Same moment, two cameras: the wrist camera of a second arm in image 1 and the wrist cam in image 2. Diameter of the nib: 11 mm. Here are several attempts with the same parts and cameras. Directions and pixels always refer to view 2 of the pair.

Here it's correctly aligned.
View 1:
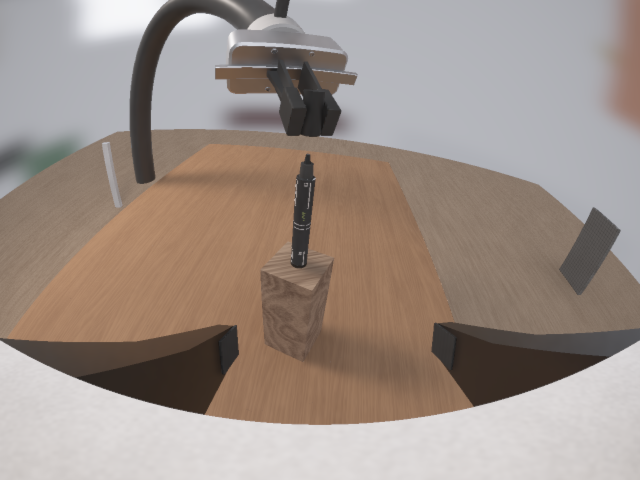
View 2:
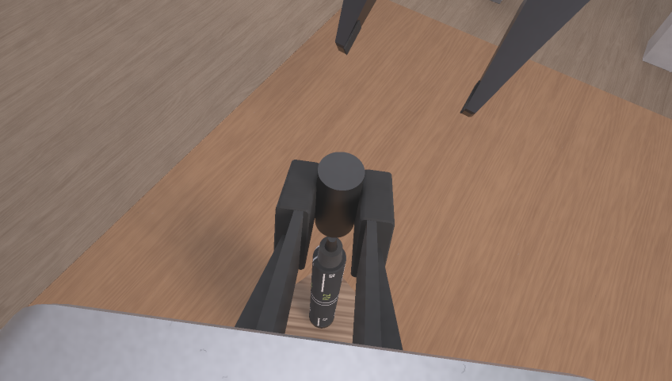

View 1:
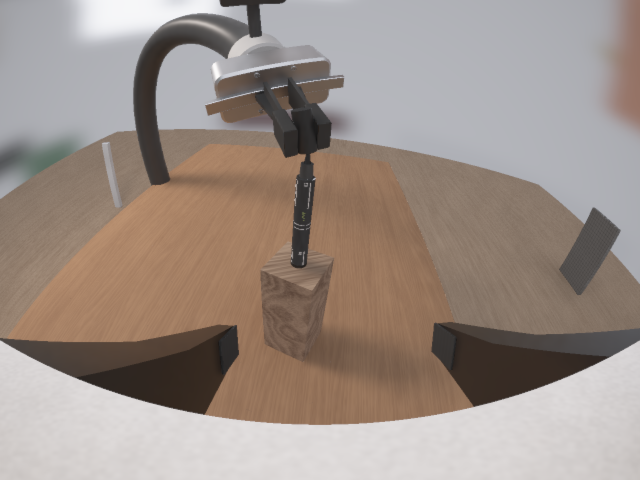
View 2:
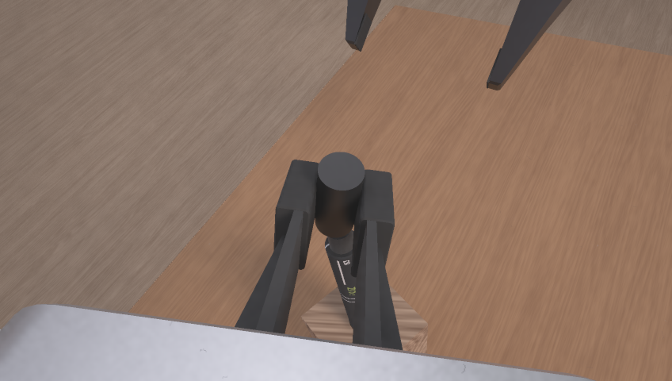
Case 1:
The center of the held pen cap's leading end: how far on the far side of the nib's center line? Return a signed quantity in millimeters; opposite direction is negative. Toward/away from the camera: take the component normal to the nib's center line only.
-2
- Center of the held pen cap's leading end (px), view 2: (334, 220)
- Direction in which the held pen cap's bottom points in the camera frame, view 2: [-0.07, 0.54, 0.84]
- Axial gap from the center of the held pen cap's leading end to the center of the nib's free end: 2 mm

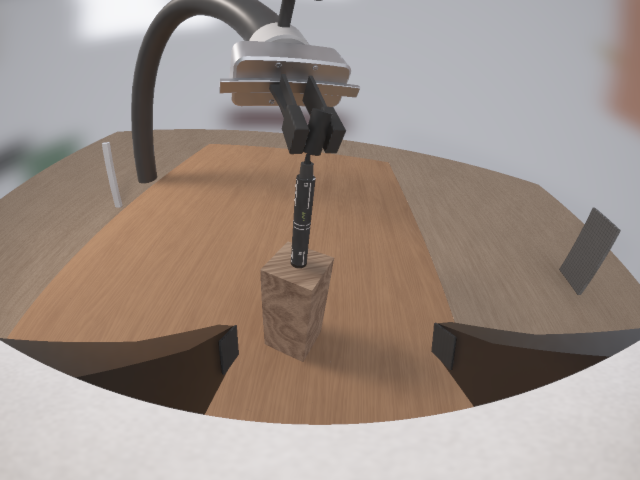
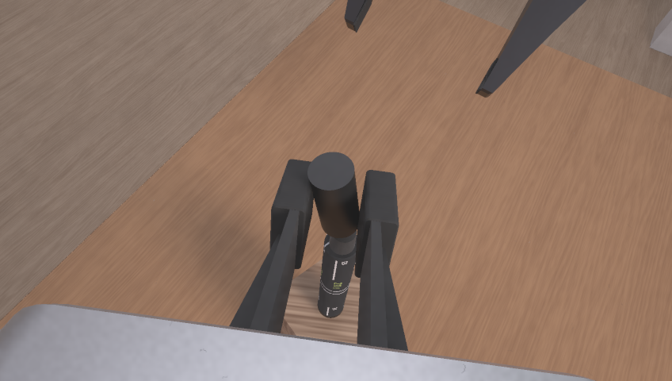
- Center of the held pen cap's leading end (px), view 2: (340, 220)
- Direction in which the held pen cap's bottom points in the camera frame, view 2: [0.10, 0.55, 0.83]
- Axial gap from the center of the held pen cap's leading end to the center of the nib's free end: 1 mm

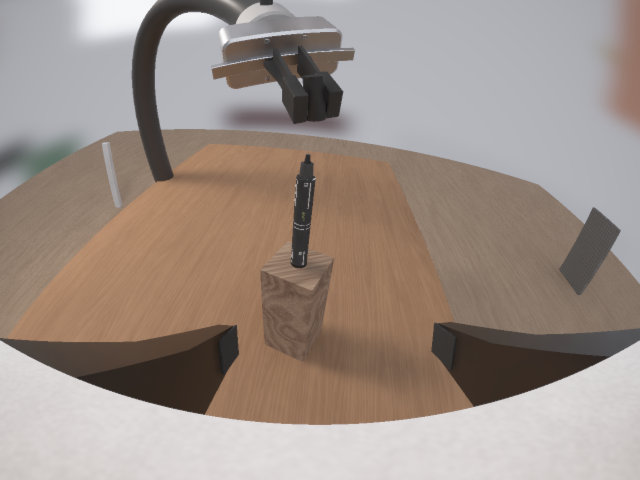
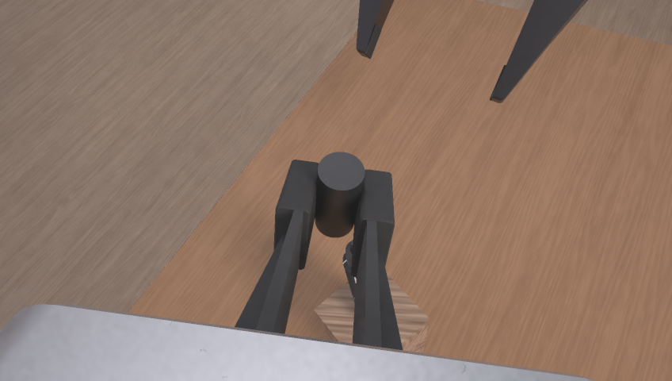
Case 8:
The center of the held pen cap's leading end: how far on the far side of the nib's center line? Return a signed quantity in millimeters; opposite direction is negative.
-2
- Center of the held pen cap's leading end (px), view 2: (334, 220)
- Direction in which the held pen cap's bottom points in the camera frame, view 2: [-0.07, 0.54, 0.84]
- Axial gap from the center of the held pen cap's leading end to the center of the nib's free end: 27 mm

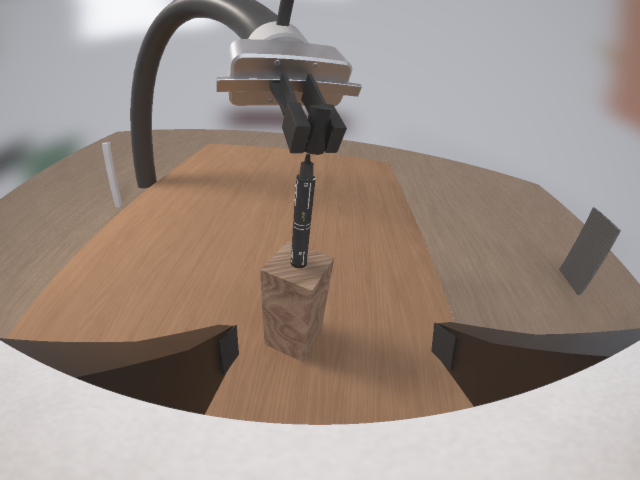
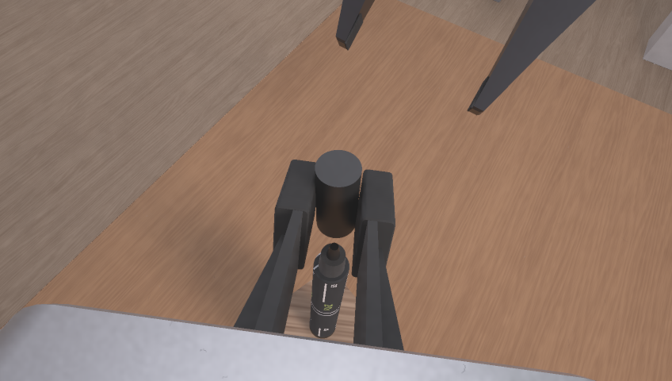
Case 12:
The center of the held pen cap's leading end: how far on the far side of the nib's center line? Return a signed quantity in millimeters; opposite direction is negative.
+8
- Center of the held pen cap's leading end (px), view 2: (336, 221)
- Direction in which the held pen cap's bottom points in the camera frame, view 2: [-0.02, 0.57, 0.82]
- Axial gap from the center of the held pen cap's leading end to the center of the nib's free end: 5 mm

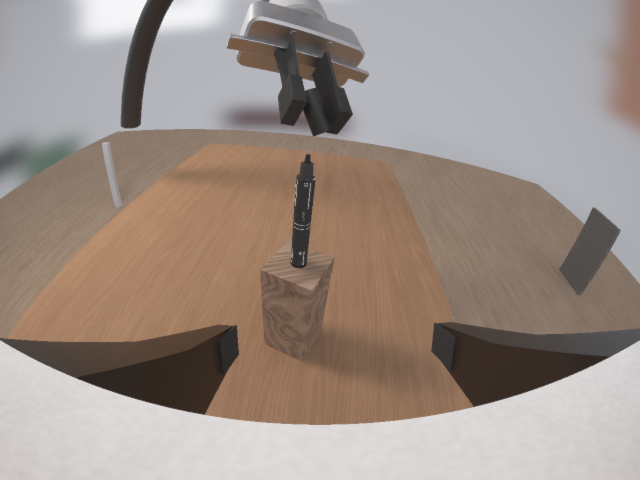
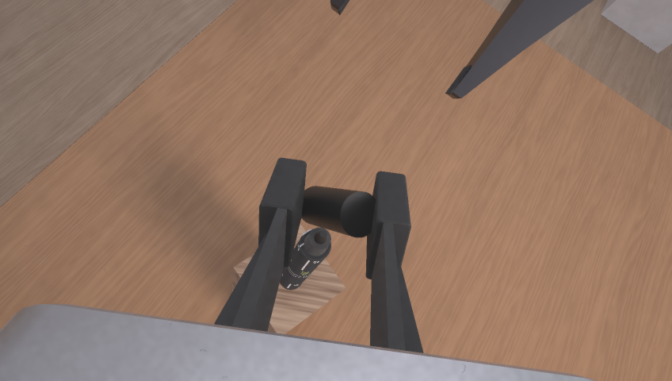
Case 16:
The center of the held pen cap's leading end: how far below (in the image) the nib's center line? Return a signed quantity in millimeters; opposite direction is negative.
-6
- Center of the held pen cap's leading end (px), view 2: (315, 205)
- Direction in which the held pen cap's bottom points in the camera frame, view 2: [-0.49, -0.06, 0.87]
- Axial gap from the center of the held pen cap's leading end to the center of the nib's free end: 18 mm
